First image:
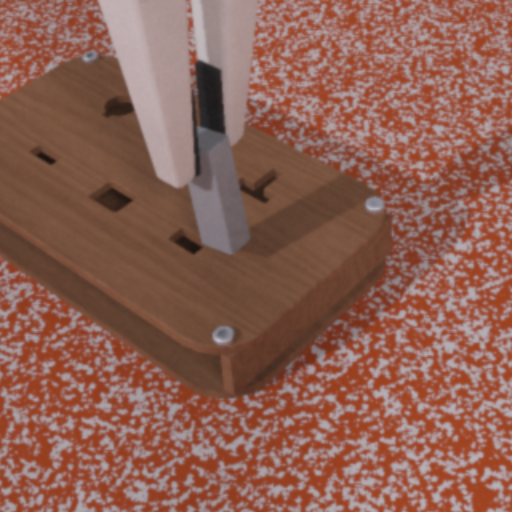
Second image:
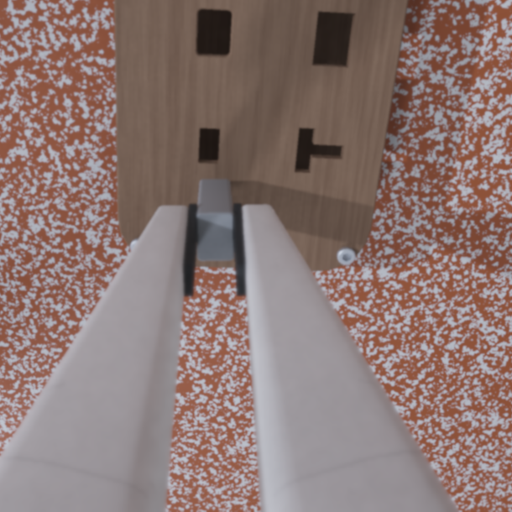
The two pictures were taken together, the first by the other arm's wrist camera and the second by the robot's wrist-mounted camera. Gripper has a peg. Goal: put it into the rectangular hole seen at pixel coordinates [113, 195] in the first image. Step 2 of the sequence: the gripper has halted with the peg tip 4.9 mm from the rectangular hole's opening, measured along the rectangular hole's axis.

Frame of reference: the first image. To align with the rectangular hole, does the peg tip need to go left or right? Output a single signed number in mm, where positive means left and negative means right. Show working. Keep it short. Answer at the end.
Tip at (226, 241), rectangular hole at (113, 195)
Gap along the axis ≈ 4.9 mm
Pushed straight in, it lands at (228, 257)
Its miss has a component of 105.7 px right
Scale that way ≈ 4.27 px/mm
Offset = 105.7 / 4.27 = 24.8 mm
=> 24.8
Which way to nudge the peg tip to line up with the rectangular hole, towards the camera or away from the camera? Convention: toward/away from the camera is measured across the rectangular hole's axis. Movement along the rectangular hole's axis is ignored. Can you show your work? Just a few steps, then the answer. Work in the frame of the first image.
Tip at (226, 241), rectangular hole at (113, 195)
Gap along the axis ≈ 4.9 mm
Pushed straight in, it lands at (228, 257)
Its miss has a component of 78.7 px towards the camera
Scale that way ≈ 2.85 px/mm
Offset = 78.7 / 2.85 = 27.6 mm
=> Away
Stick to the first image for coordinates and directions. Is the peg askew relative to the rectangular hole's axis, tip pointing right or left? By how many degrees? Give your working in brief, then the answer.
Tip at (226, 241)
20 mm back along its center line: (210, 168)
If it were straight, that would be at (219, 173)
The difference has a component of 8.3 px left
At about 4.59 px/mm, that's 8.3 / 4.59 = 1.8 mm
Its tail end leans asin(1.8 / 20) = 5° that way, so its tip points right
=> Right, 5°
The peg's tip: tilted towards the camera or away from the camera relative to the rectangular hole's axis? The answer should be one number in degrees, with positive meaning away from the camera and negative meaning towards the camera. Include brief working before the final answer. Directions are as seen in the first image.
If it were straight, the peg would be seen about 47° from end-on
It's seen about 54° from end-on
Its tail end leans 54 - 47 = 7° away from the camera, so its tip points towards the camera
=> -7
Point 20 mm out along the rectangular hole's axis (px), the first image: (102, 131)
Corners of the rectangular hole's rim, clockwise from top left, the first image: (88, 195), (110, 179), (138, 196), (115, 212)
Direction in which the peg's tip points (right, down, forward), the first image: [0.15, 0.88, 0.44]
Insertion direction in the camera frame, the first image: [0.05, 0.85, 0.53]
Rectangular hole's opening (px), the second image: (214, 33)
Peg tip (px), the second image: (214, 198)
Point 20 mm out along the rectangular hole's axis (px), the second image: (213, 48)
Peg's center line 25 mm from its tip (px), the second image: (215, 232)
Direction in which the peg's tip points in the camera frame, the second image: [-0.03, -0.25, 0.97]
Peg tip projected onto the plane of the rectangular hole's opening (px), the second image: (215, 190)
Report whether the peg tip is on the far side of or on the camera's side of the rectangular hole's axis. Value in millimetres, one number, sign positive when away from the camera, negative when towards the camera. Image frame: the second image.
37.1
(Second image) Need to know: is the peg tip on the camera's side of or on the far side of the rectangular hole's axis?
Far side
